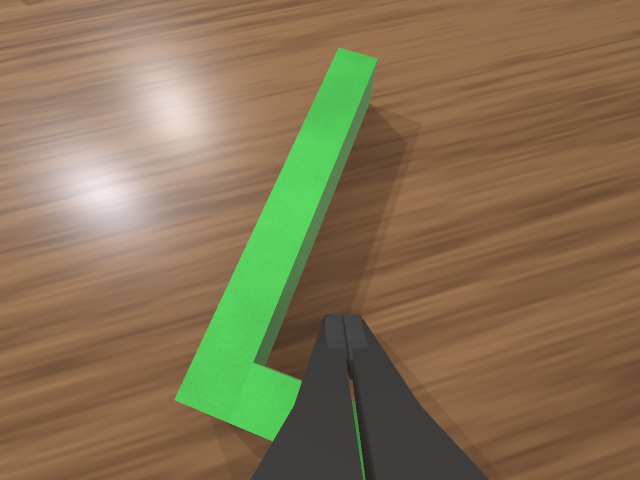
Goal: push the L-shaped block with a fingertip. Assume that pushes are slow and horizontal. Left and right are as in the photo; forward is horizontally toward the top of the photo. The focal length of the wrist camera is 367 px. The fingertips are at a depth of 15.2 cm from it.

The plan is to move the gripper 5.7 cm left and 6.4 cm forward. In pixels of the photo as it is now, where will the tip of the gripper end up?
[219, 185]

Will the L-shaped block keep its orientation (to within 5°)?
No.

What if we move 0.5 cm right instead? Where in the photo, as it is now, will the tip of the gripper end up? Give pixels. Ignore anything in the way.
[355, 323]

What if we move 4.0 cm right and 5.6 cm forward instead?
[426, 201]
